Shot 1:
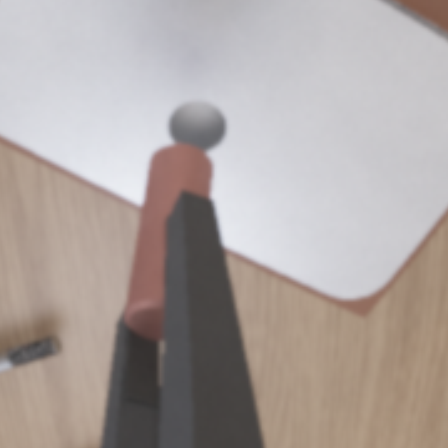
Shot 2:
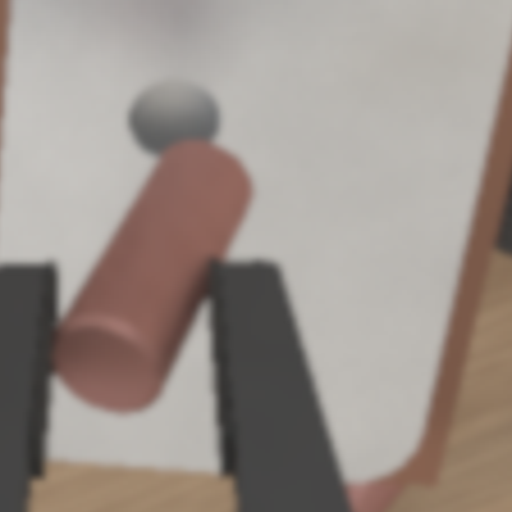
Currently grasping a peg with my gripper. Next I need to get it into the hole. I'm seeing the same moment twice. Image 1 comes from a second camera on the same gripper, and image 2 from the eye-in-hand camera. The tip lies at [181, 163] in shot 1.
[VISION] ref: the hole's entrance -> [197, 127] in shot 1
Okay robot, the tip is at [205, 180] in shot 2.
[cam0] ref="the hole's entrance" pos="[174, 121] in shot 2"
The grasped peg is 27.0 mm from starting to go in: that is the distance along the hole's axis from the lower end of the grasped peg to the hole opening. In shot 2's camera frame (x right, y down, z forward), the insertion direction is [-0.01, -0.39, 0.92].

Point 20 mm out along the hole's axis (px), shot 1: [195, 168]
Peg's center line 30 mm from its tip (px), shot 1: [166, 280]
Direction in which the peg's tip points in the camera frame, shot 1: [0.10, -0.69, 0.72]
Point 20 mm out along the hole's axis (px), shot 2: [177, 185]
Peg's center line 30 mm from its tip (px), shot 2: [132, 316]
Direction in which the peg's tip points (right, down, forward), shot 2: [0.32, -0.43, 0.84]
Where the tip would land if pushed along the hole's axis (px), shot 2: [197, 94]
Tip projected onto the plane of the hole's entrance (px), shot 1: [185, 108]
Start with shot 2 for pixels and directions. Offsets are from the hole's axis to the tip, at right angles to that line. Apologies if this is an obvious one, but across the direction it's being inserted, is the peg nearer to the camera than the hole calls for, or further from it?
nearer
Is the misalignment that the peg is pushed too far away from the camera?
No
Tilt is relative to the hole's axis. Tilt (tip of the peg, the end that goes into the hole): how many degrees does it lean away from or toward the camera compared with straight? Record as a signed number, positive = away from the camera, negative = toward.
-3°
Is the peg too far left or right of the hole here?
right
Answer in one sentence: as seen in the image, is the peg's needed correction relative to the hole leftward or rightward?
Its needed correction is leftward.
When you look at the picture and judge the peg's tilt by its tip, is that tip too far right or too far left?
The tip is too far right.
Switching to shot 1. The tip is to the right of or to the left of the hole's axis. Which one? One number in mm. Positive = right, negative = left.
-3.1
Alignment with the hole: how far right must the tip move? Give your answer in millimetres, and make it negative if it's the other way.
3.1
